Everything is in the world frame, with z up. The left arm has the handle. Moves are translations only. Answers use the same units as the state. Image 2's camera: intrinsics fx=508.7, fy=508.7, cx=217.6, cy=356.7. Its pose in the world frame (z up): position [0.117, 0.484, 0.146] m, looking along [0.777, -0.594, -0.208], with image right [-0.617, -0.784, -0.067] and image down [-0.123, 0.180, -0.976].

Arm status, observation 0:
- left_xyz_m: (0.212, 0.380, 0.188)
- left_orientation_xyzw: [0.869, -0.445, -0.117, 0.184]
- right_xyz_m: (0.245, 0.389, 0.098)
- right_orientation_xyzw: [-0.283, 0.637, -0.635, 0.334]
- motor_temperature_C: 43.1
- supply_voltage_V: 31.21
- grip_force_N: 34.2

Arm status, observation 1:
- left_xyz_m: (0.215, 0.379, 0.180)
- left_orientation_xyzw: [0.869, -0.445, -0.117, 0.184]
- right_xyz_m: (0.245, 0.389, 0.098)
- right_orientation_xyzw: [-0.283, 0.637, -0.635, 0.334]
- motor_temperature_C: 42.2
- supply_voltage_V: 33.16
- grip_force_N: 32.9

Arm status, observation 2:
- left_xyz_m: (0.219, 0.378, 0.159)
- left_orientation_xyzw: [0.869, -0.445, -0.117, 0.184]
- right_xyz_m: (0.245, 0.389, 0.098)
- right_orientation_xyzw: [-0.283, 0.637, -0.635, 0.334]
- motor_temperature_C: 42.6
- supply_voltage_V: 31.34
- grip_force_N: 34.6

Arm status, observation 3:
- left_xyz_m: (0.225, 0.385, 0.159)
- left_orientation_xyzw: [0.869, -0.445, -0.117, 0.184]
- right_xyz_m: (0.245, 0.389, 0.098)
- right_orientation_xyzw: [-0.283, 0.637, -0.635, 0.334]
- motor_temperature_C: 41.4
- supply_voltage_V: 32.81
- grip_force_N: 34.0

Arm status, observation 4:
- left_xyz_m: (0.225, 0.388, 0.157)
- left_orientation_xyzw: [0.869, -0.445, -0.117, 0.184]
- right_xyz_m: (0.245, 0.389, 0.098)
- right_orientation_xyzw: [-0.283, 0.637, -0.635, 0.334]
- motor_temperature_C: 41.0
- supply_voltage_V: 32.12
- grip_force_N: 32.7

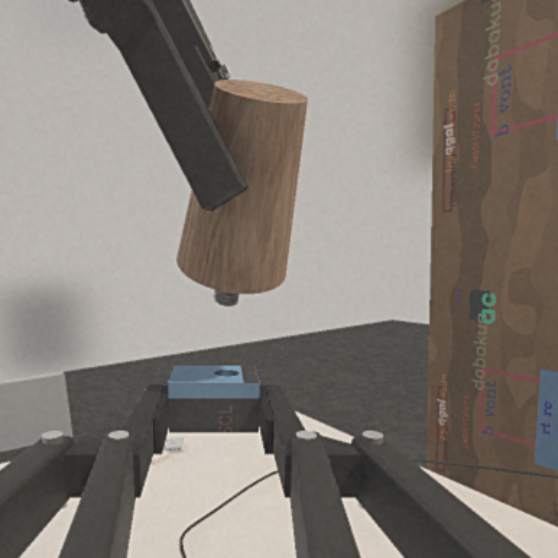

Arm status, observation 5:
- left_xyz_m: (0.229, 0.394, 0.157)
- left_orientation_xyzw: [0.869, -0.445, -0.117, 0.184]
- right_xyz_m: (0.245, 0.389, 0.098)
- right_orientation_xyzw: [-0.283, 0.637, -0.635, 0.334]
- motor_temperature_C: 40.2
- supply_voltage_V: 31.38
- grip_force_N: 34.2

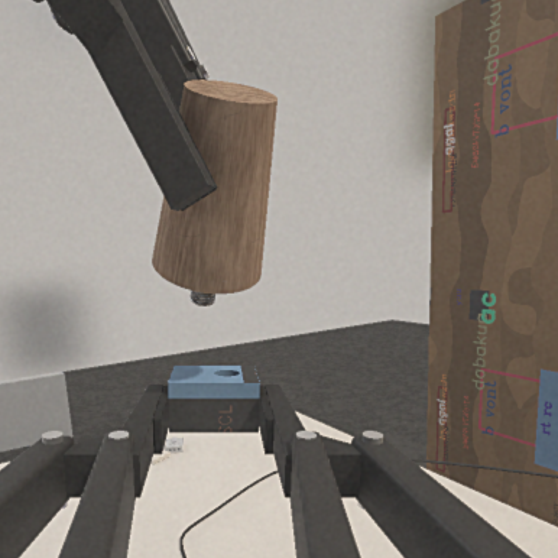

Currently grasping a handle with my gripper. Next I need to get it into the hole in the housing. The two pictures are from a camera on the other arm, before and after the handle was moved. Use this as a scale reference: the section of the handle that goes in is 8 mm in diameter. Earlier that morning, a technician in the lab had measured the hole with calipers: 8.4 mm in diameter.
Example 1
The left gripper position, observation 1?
(0.215, 0.379, 0.180)
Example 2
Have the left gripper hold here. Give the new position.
(0.229, 0.394, 0.157)
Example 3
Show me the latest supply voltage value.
31.38 V
